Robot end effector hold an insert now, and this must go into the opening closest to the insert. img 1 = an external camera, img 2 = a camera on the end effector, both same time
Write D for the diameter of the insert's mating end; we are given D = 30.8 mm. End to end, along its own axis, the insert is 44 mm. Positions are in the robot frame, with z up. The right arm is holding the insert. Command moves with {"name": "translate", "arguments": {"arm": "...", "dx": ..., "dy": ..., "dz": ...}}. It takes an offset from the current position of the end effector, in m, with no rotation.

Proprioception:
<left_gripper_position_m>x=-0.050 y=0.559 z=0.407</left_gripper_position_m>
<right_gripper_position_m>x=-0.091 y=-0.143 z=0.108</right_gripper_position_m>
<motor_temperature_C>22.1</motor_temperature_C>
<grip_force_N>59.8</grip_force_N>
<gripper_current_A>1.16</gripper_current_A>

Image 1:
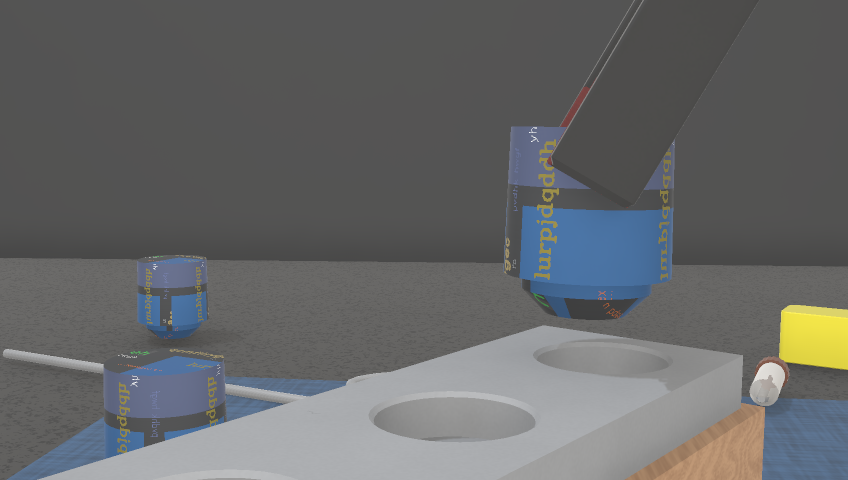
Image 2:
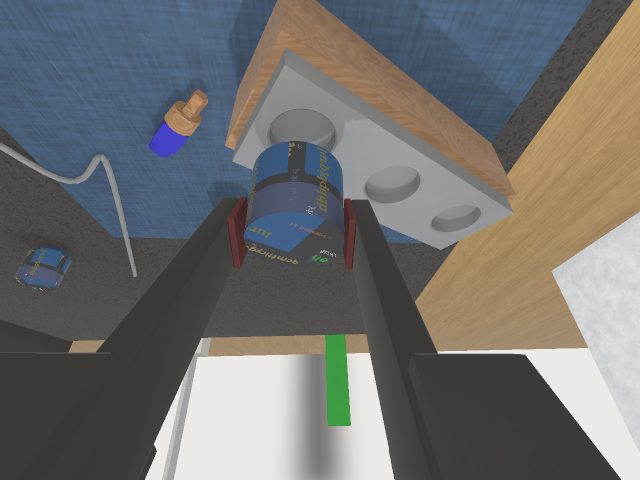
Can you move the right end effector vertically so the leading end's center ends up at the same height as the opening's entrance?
{"name": "translate", "arguments": {"arm": "right", "dx": 0.000, "dy": 0.000, "dz": -0.010}}
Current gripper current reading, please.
1.16 A
